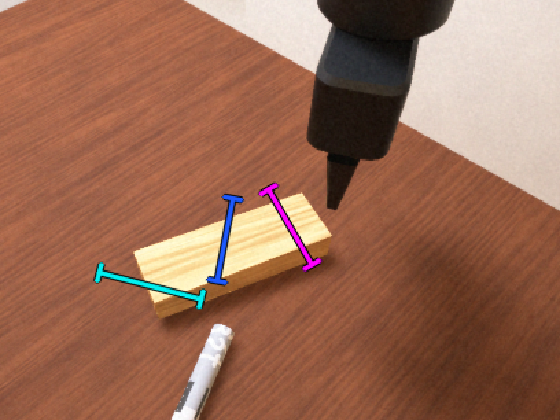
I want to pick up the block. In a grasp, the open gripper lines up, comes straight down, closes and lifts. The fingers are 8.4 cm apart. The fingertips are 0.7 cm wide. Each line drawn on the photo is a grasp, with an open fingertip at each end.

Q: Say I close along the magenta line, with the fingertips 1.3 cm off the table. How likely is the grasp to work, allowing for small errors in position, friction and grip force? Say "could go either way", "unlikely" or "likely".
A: likely
